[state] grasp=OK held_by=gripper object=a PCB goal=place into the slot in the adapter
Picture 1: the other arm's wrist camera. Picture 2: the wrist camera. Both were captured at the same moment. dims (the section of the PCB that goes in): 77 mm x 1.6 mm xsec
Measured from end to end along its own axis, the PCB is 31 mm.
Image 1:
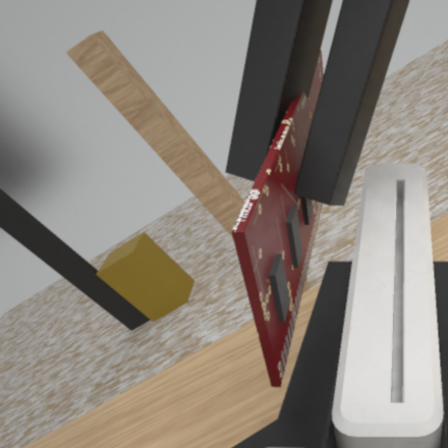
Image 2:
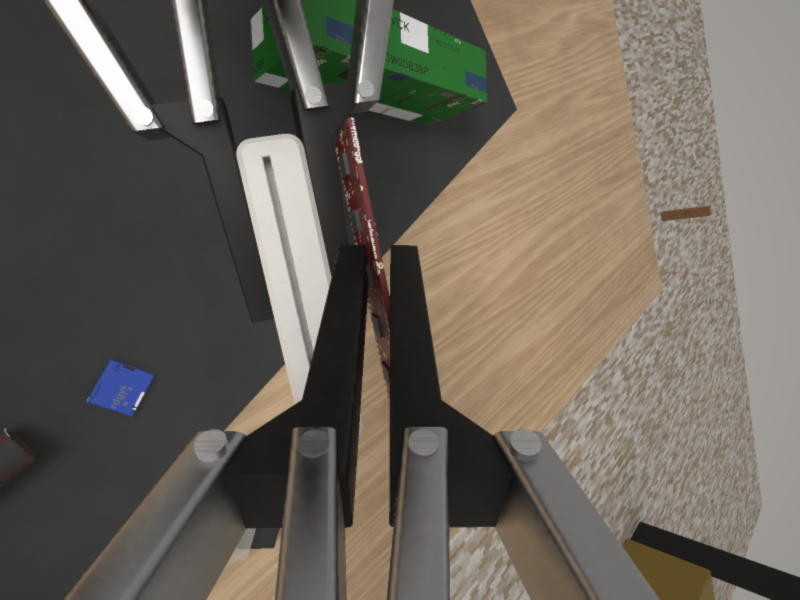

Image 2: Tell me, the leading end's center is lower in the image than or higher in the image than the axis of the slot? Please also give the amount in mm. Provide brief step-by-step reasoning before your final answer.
Leading end at [365, 278], slot at [296, 290]
Gap along the axis ≈ 3.0 mm
Pushed straight in, it lands at [363, 278]
Its miss has a component of 11.6 px up in the image
Scale that way ≈ 3.35 px/mm
Offset = 11.6 / 3.35 = 3.5 mm
So: higher, 3.5 mm
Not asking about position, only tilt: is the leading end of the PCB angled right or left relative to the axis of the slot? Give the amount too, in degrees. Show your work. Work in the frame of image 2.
Leading end at [365, 278]
30 mm back along its center line: [383, 287]
If it were straight, that would be at [388, 286]
The difference has a component of 4.1 px left
At about 4.16 px/mm, that's 4.1 / 4.16 = 1.0 mm
Its rear end leans asin(1.0 / 30) = 2° that way, so its leading end points right
So: right, 2°
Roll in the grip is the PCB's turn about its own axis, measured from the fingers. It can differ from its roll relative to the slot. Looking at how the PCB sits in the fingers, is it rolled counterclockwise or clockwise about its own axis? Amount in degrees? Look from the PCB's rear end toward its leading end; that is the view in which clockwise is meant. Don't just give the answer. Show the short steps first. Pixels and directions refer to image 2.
Across its leading end, its midline runs from [338, 152] to [389, 395]
Square in the fingers, that would run from [364, 151] to [365, 399]
So it's rolled about 12° counterclockwise
So: counterclockwise, 12°
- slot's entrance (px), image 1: [399, 261]
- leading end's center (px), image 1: [309, 249]
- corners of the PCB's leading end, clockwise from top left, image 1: [324, 172], [330, 172], [283, 379], [273, 379]
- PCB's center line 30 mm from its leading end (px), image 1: [291, 116]
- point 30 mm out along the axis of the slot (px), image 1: [397, 133]
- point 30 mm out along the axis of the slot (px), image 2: [301, 302]
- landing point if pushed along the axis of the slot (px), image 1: [310, 260]
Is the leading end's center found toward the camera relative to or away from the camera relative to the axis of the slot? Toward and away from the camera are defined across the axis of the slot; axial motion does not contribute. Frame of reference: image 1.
away
